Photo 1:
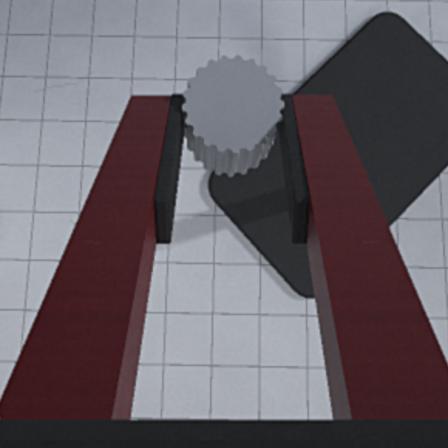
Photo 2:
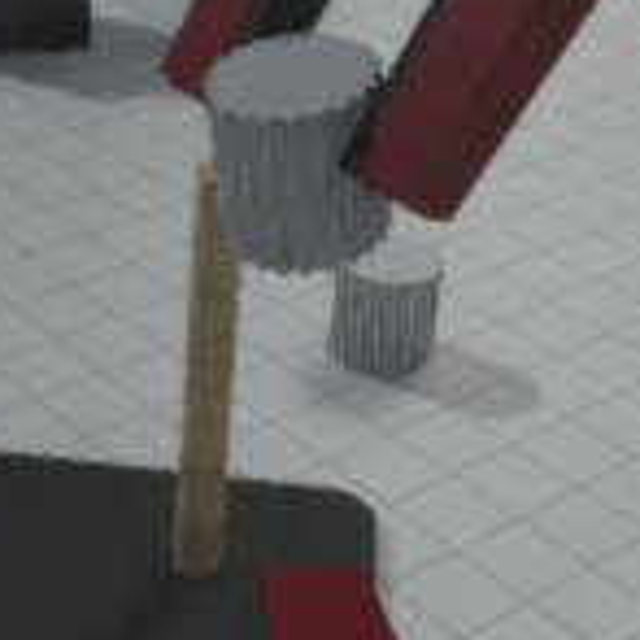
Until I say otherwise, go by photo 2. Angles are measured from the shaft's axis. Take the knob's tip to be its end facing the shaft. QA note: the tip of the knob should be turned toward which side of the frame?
Left

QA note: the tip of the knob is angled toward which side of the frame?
Right

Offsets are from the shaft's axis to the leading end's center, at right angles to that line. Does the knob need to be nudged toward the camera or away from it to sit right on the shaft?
Away from it

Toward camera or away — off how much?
25.9 mm toward the camera.

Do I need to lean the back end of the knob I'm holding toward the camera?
No.

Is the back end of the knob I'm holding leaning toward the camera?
Yes.

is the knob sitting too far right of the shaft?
yes
